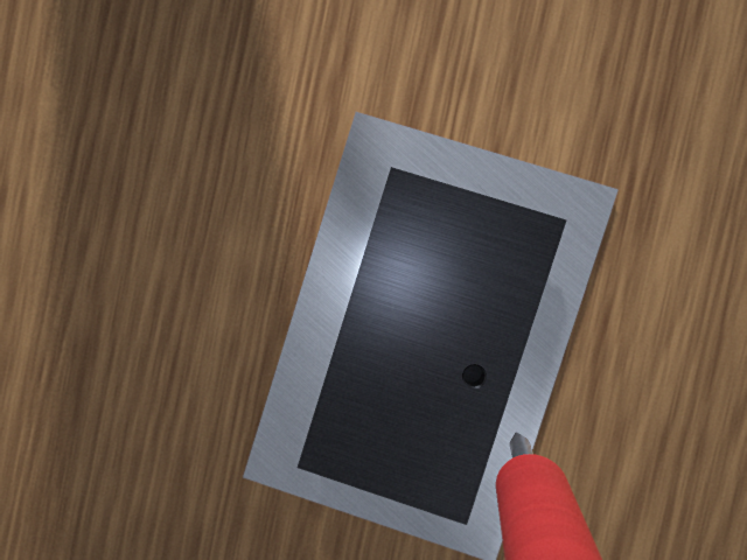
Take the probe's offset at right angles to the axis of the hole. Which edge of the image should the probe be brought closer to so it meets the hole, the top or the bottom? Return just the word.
top
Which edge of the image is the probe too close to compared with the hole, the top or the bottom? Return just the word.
bottom
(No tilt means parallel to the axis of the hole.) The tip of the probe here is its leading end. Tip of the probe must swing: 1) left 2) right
1
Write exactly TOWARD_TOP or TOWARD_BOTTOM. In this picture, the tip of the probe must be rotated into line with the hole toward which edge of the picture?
TOWARD_BOTTOM
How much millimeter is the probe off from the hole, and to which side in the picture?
2.1 mm to the right
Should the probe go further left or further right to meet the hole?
left
